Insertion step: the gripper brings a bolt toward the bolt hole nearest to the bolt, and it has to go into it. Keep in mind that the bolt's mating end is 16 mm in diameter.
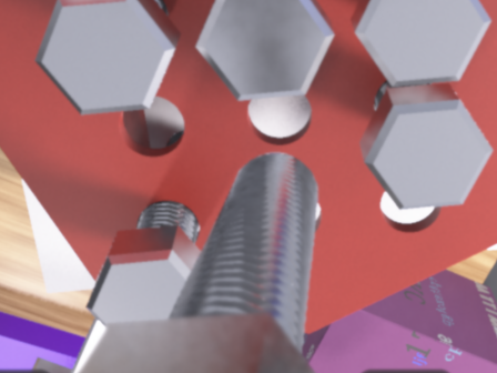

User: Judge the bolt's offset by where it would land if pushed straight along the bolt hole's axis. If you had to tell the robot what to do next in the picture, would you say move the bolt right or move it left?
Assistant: I'd say move it right.

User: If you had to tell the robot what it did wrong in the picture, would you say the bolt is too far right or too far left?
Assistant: I'd say it's too far left.

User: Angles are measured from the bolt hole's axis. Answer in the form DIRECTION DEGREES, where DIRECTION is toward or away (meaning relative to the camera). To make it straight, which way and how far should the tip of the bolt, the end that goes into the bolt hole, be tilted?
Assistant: toward 7.6

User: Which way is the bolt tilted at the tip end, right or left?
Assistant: Right

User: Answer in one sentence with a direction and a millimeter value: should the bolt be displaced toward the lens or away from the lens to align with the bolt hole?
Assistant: It should be displaced 8 mm away from the lens.
